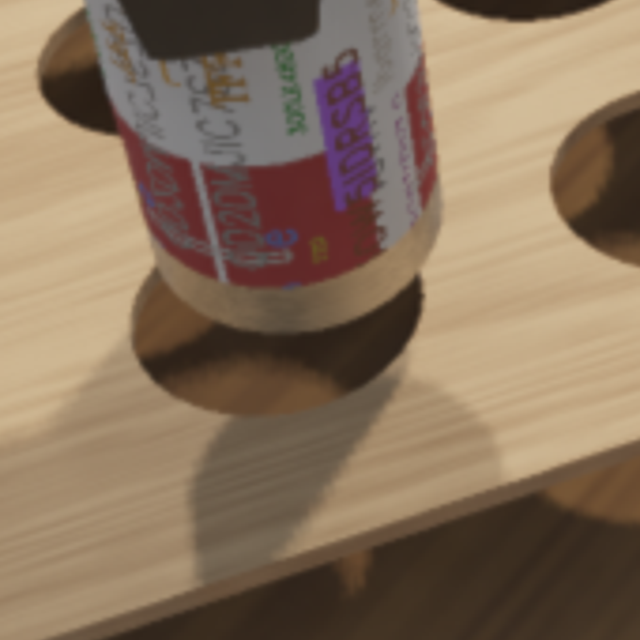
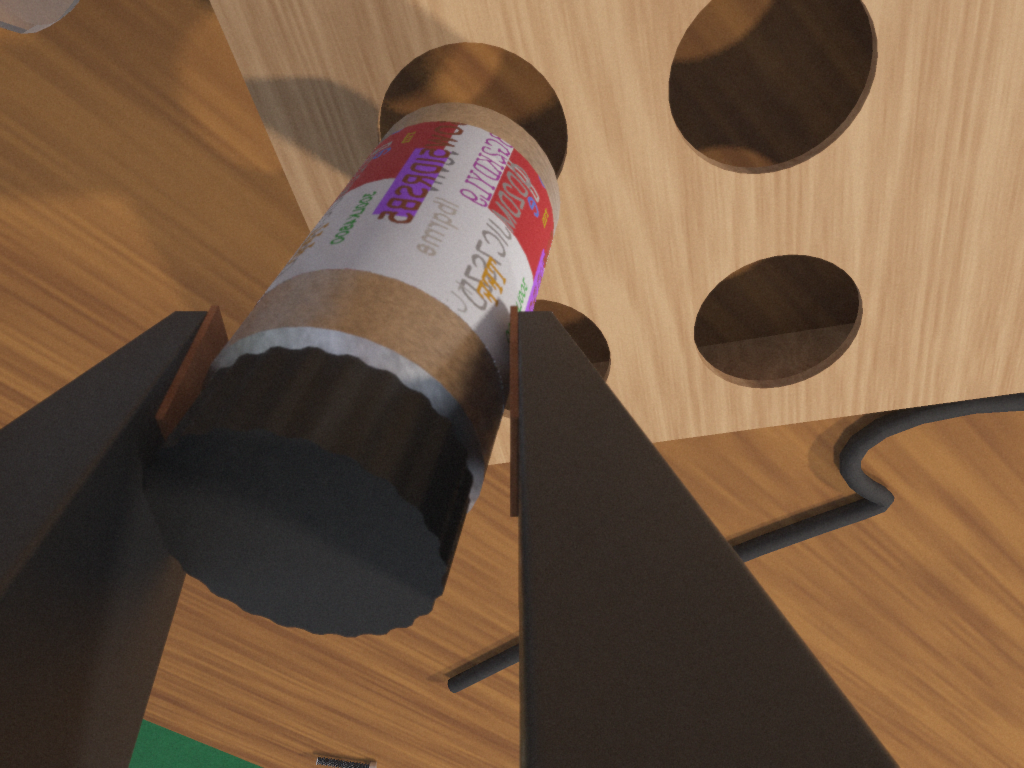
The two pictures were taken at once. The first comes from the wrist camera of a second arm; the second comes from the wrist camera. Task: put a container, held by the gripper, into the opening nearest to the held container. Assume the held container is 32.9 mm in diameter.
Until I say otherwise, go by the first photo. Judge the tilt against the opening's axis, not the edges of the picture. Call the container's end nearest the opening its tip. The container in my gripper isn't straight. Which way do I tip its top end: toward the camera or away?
Away from the camera.
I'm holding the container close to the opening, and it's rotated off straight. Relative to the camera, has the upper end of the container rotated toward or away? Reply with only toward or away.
toward
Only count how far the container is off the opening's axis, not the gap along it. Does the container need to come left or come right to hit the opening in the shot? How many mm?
Left, 4.2 mm
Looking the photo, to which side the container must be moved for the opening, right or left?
Left
